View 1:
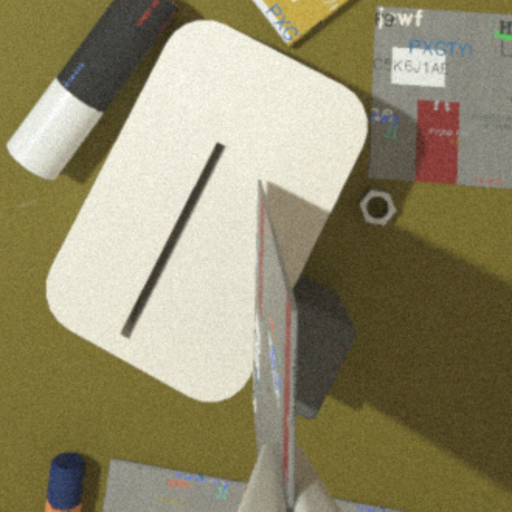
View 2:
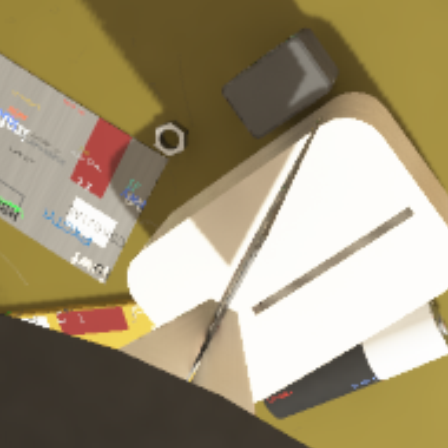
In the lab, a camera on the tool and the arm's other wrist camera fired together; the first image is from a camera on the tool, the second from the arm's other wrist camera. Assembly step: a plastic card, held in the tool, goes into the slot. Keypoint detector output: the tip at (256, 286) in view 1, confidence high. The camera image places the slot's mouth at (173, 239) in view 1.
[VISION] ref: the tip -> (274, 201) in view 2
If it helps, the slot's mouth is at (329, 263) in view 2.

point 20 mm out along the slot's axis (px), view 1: (168, 264)
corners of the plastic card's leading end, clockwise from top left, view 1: (257, 184), (260, 184), (256, 391), (252, 390)
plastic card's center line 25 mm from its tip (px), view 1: (262, 327)
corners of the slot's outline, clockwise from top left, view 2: (250, 308), (409, 206), (415, 214), (256, 315)
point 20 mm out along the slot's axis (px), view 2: (322, 293)
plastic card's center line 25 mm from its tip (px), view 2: (258, 234)
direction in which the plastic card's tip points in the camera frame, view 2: [0.04, -0.25, 0.97]
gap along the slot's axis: 3.6 mm
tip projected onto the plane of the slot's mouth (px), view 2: (276, 197)
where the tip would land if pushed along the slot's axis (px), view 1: (256, 281)
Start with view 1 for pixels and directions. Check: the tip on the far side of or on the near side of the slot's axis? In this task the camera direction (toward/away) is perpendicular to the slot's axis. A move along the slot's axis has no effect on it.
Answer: far side
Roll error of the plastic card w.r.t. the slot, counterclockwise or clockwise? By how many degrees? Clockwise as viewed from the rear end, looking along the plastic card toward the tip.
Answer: counterclockwise, 25°
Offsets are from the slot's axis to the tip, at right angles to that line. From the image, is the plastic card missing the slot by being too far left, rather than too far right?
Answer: No
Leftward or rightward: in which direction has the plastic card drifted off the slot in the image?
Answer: Rightward
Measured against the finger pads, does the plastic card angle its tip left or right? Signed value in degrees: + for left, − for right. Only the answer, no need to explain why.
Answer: 0
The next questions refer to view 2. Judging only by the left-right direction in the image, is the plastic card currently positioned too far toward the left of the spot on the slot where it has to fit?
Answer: Yes
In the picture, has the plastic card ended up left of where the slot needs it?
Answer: Yes
